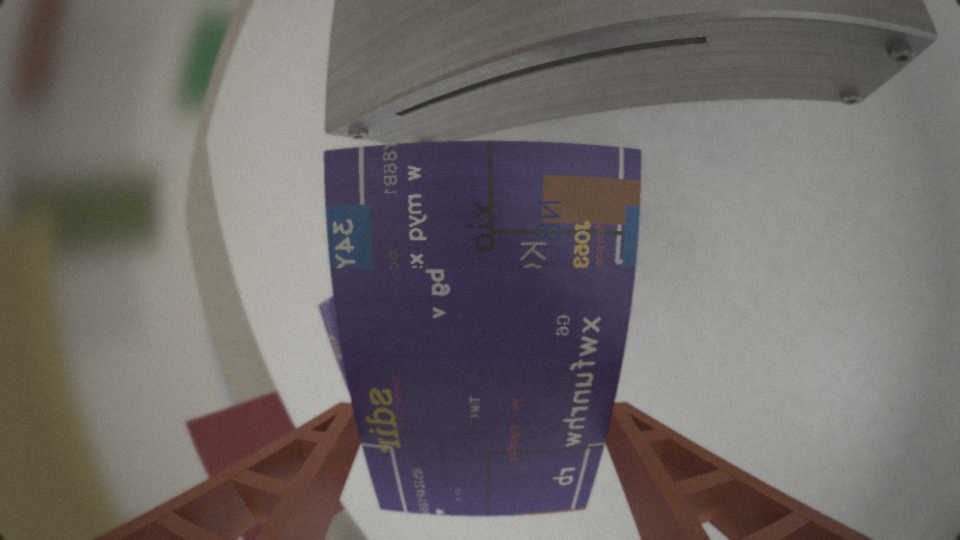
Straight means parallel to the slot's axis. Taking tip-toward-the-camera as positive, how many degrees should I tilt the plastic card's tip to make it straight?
-7 degrees
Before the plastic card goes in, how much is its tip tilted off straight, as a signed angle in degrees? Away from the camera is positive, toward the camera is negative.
-7°
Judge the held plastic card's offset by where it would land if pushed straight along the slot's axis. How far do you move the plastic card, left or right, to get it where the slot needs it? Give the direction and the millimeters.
7.2 mm right
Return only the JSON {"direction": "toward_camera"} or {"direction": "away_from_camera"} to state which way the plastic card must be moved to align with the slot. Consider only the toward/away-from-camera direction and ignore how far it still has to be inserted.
{"direction": "toward_camera"}
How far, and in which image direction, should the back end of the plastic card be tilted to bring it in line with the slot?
4° to the right
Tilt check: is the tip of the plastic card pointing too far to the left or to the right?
right
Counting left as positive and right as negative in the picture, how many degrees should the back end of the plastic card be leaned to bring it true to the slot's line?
-4°
